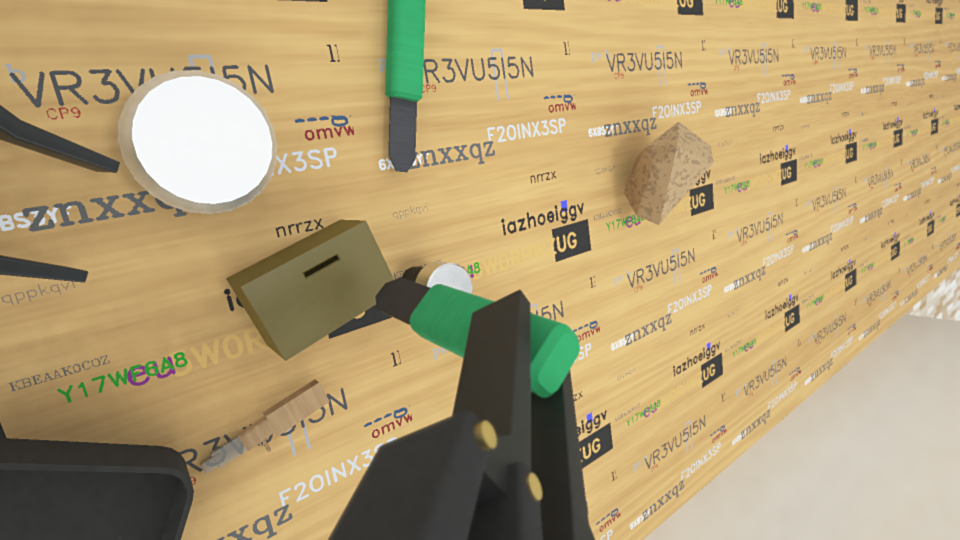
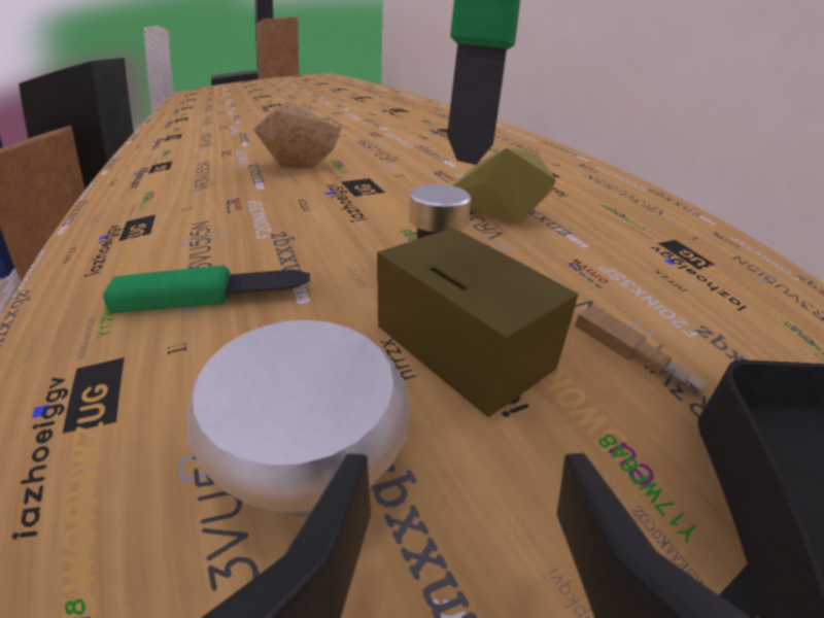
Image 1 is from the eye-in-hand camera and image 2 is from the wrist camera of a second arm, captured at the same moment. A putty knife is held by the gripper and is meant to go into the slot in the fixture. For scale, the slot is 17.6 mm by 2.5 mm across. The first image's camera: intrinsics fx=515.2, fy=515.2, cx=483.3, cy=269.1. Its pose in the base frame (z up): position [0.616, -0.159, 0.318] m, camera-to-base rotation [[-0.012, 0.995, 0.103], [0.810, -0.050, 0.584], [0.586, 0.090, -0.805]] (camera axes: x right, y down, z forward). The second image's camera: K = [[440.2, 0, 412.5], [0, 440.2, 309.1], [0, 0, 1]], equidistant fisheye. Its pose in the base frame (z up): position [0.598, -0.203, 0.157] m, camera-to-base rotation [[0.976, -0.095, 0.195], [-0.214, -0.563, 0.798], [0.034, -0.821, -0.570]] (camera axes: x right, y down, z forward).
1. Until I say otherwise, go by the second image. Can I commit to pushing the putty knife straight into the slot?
Not yet. Tilt the putty knife's tail end 3° left and 3° toward the camera, pivoting on its tip. Turn it 23° clockwise, as seen from its tail end. Shift the putty knife 3 mm left and 14 mm toward the camera. Then push it straight in.
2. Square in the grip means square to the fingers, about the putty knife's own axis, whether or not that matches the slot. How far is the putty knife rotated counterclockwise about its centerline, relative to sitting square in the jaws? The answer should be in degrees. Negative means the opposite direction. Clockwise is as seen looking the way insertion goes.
10
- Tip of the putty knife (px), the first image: [380, 290]
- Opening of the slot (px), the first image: [322, 266]
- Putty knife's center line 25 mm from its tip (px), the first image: [410, 302]
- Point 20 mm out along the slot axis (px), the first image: [337, 270]
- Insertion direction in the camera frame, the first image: [-0.59, -0.09, 0.81]
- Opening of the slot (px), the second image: [447, 276]
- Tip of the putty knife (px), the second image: [466, 162]
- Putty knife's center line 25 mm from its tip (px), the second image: [476, 89]
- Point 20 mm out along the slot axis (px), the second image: [452, 223]
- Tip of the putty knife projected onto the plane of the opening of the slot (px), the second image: [458, 258]
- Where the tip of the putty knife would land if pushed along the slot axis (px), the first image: [348, 280]
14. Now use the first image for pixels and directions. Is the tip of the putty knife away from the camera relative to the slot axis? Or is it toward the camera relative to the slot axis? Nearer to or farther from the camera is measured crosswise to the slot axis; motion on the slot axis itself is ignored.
Away
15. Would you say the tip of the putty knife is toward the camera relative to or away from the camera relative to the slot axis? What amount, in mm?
14 mm away
